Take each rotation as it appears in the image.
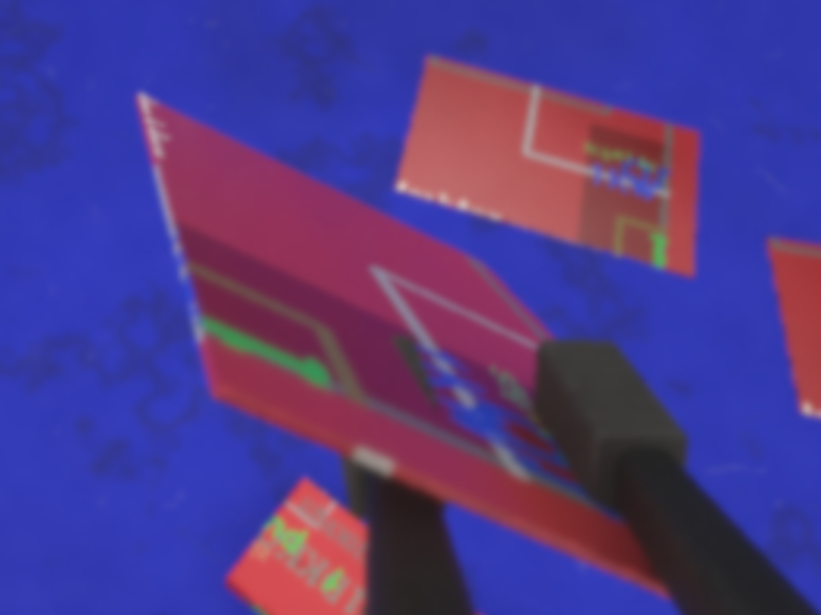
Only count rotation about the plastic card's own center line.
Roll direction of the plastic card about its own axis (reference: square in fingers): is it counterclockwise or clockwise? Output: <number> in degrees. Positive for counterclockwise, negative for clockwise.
-27
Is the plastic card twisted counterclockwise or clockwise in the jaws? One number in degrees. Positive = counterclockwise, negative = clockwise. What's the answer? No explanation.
-27
